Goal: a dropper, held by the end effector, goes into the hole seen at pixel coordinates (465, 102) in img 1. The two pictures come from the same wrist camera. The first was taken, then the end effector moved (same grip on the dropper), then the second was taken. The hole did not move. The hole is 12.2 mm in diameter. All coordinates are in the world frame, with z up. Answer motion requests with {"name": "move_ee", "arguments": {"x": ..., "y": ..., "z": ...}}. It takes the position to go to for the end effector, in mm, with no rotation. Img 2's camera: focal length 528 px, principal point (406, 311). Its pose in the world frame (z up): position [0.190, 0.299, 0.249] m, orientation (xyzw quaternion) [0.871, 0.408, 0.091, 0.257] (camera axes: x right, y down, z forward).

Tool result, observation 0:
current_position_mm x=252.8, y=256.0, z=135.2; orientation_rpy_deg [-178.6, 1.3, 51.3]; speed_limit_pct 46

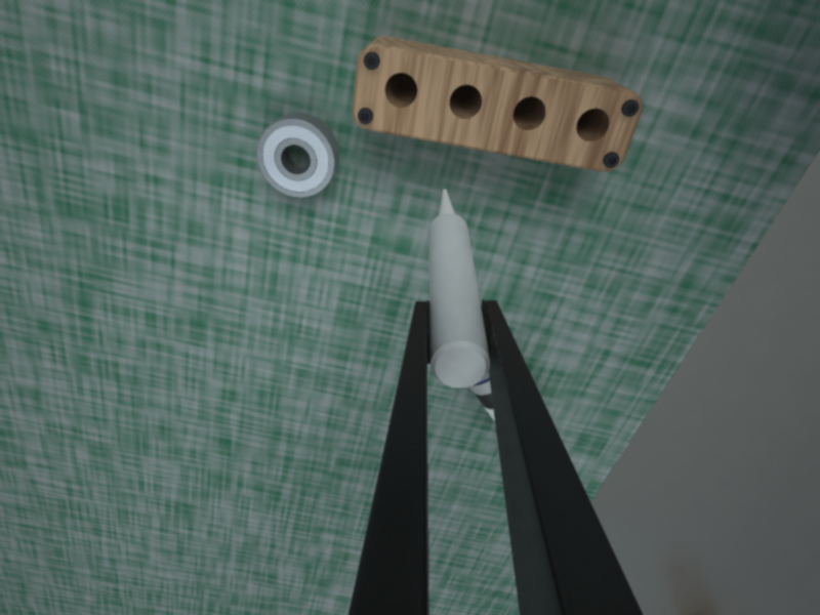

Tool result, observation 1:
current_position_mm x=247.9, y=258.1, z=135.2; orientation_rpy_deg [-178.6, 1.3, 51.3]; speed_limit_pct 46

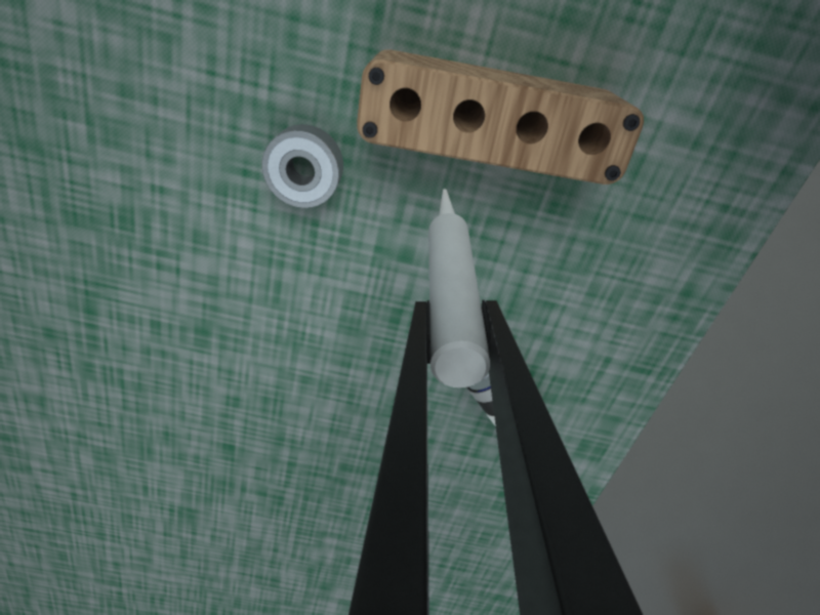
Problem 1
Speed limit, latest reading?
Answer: 46%
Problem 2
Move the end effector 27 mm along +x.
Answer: {"name": "move_ee", "arguments": {"x": 274.9, "y": 258.1, "z": 135.2}}
